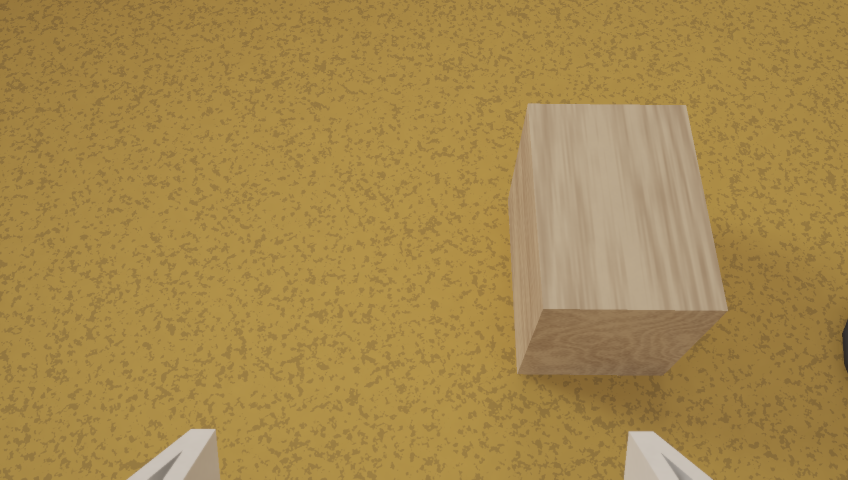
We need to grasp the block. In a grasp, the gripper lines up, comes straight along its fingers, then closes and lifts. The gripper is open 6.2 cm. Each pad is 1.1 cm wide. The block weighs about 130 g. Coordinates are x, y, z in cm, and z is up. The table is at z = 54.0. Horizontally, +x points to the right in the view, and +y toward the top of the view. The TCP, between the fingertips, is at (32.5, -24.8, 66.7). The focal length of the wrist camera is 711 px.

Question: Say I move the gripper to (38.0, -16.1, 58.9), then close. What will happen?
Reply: It's held firmly, and lifts cleanly.

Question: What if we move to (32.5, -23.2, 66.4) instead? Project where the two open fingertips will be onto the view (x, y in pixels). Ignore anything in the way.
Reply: (236, 364) and (608, 366)

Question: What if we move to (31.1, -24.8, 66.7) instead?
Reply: (129, 459) and (537, 461)

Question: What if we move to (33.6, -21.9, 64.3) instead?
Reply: (322, 334) and (630, 335)
